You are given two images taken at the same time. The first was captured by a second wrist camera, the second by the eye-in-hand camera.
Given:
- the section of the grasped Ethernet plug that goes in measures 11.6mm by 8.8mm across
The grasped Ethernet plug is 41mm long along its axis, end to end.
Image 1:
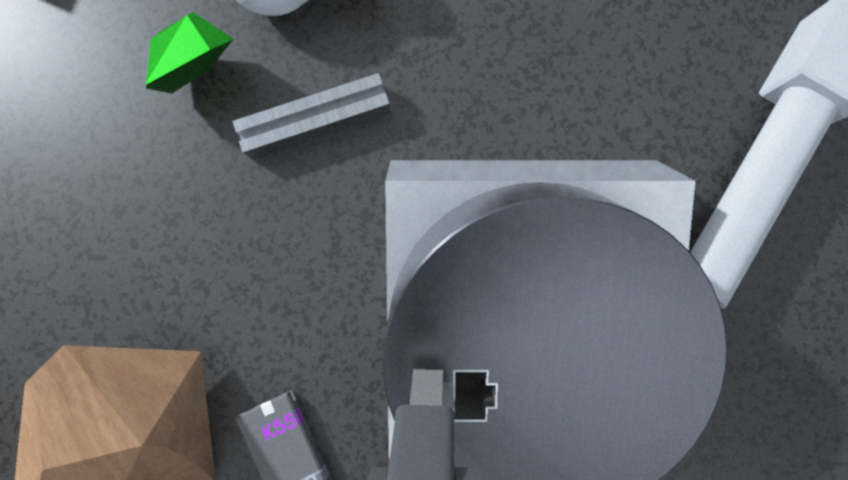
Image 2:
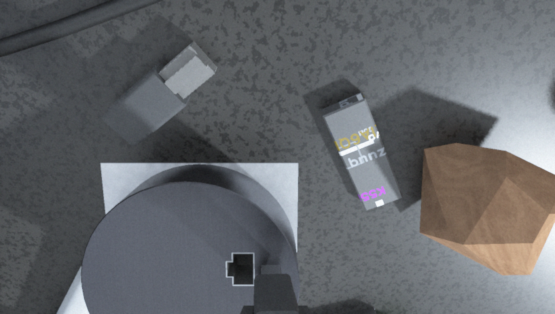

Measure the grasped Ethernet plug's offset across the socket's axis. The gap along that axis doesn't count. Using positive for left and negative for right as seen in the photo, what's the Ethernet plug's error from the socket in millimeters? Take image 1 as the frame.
+9.6 mm
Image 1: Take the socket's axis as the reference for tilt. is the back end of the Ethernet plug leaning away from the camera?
yes
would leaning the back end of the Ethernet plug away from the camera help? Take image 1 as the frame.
no
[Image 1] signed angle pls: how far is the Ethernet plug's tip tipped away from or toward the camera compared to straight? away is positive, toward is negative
-9°
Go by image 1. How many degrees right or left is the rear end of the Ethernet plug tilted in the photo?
4° left.
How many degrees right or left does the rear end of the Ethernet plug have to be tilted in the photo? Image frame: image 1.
4° right.
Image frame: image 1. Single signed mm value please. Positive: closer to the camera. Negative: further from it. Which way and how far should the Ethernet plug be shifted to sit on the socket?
-3.9
